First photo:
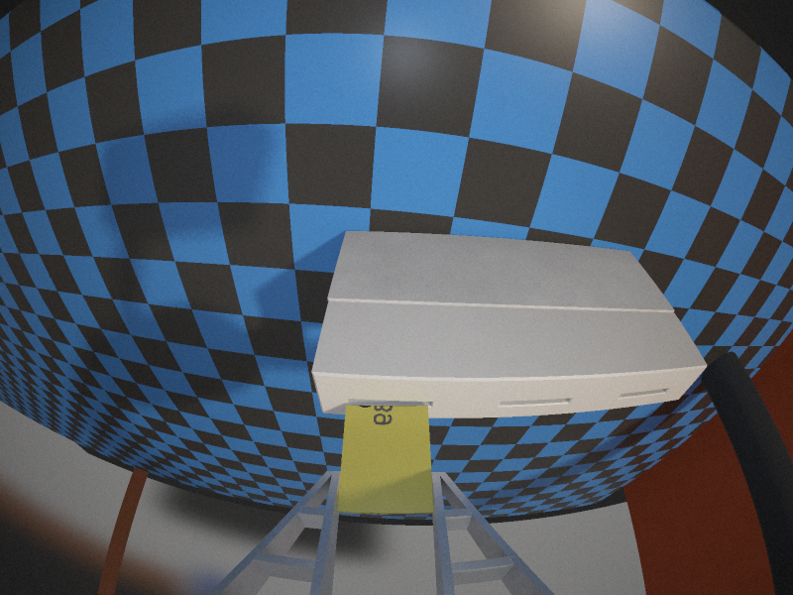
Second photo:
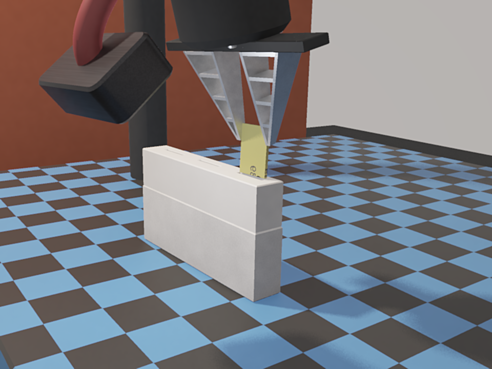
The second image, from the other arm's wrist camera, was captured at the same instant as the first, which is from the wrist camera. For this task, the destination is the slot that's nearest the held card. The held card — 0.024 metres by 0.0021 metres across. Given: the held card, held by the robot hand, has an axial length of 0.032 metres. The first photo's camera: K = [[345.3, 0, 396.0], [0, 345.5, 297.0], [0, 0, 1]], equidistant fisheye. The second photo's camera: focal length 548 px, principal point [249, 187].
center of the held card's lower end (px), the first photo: [387, 406]
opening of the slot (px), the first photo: [389, 403]
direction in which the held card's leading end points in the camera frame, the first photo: [0.00, -0.70, 0.71]
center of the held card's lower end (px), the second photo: [252, 175]
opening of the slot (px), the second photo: [250, 176]
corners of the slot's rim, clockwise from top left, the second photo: [237, 172], [240, 172], [264, 179], [261, 180]
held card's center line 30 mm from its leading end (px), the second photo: [255, 128]
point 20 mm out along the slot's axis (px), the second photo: [251, 145]
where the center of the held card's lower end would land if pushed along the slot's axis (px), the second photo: [252, 176]
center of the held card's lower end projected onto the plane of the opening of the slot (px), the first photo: [387, 405]
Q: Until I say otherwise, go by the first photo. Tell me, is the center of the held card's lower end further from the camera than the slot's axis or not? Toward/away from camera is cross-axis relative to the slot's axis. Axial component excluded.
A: yes
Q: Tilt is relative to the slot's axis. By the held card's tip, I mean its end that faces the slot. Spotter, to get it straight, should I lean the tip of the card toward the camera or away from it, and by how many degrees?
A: Away from the camera, 4°
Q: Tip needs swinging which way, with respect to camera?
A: Away from the camera.
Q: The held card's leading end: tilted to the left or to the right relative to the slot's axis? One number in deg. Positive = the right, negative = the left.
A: -1
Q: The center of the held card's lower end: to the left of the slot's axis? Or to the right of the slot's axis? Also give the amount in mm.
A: left, 0.8 mm
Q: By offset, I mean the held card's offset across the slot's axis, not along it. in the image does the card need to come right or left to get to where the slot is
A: right
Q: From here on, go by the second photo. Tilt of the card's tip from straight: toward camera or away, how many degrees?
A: Toward, 4°
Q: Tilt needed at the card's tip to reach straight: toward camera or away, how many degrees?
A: Away, 4°
